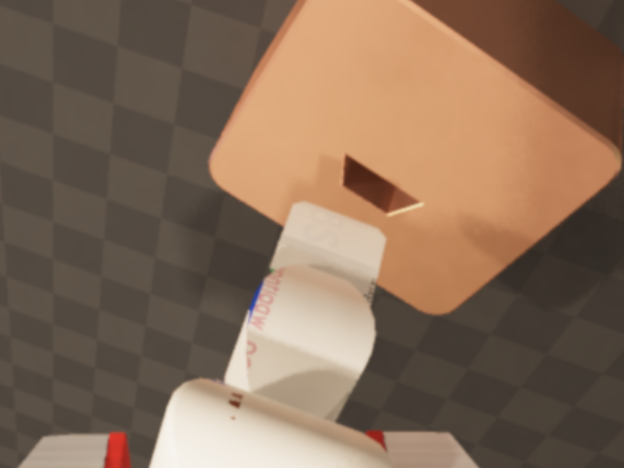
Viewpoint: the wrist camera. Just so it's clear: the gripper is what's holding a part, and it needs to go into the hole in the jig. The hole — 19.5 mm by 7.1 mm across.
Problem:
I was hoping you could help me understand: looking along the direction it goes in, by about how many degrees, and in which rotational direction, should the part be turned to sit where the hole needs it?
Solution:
14° clockwise
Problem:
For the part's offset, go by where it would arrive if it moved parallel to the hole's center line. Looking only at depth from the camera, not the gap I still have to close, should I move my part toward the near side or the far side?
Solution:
Toward the far side.
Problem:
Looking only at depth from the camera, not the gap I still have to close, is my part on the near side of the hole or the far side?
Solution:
It's on the near side.
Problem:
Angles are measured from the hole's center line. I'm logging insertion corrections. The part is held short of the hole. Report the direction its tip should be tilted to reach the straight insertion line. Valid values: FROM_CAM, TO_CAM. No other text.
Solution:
TO_CAM
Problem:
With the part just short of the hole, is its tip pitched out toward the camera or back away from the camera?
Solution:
Back away from the camera
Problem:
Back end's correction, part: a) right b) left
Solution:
b
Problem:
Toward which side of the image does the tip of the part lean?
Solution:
Left
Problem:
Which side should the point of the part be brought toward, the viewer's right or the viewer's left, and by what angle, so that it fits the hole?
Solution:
The viewer's right, 2°
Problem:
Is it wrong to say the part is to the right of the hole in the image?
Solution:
Yes
